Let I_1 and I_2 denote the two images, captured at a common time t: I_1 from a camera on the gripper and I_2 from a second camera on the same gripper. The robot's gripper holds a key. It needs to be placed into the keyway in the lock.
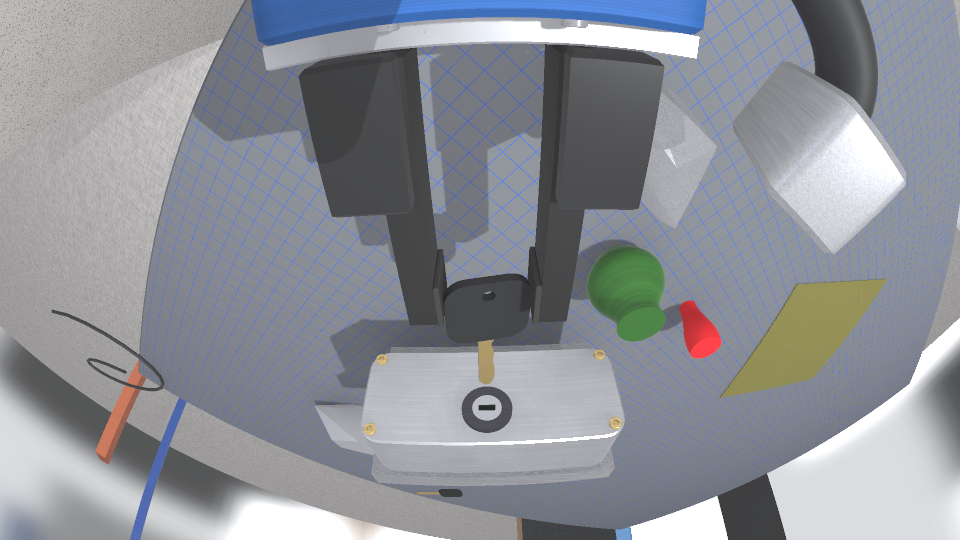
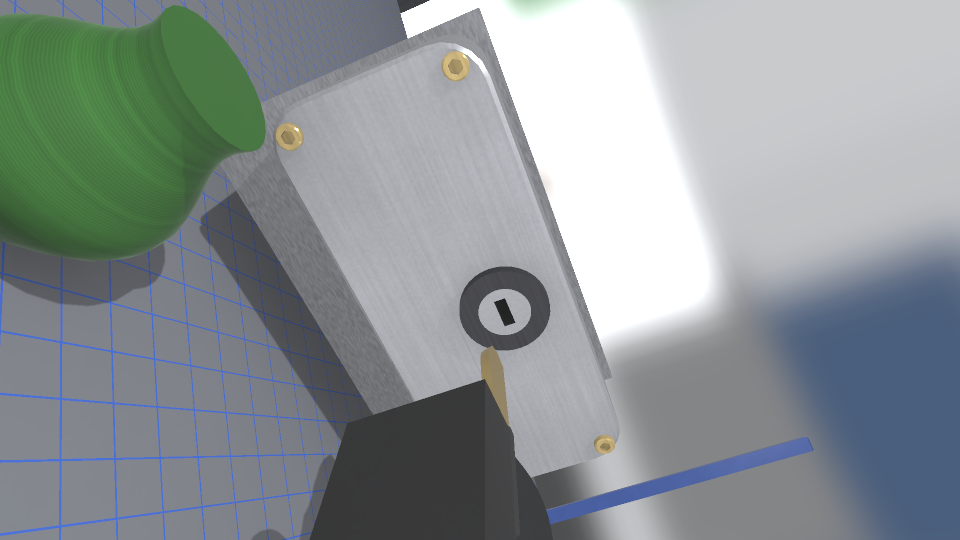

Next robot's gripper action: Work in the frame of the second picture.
Twist the key 11° clockwise, as seen from its rear end. Shift the key 4 mm right and 1 mm toward the camera. Then slide it straight in.
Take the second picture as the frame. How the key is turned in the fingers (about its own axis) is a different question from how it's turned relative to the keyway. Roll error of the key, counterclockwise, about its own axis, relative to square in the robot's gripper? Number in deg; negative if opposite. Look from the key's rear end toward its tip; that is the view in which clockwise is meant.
11
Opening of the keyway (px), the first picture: [486, 407]
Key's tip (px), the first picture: [486, 382]
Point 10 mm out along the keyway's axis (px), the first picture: [486, 395]
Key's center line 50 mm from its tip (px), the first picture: [487, 293]
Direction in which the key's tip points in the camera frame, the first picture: [0.00, 0.73, 0.69]
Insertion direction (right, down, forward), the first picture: [0.02, 0.75, 0.67]
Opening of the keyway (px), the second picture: [504, 312]
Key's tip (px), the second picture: [490, 350]
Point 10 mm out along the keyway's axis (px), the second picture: [506, 335]
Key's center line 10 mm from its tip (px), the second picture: [492, 378]
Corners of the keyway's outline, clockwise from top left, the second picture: [493, 301], [504, 298], [515, 322], [504, 326]
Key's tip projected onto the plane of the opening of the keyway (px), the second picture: [489, 316]
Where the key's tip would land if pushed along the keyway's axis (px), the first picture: [487, 400]
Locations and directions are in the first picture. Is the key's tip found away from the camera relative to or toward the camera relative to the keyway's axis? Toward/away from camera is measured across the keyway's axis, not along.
Away
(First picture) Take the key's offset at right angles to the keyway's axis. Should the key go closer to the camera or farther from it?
Closer
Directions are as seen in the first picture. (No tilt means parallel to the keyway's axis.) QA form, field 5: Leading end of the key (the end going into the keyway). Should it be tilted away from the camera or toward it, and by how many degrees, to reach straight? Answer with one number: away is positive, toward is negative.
-2°
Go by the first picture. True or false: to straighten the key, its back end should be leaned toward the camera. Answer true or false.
false
